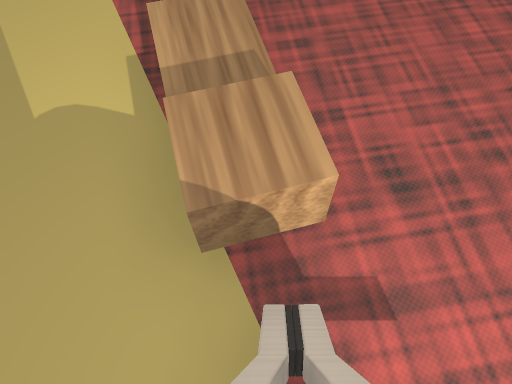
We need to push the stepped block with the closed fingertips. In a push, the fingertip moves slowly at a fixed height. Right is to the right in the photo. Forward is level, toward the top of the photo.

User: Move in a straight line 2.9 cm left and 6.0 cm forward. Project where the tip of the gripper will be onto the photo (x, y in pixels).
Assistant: (221, 182)

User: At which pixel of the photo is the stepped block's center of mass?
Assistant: (229, 110)

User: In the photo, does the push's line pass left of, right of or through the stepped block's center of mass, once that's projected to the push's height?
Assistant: Left of it

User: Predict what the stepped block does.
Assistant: It slides, and turns clockwise by about 10° (seen from above).
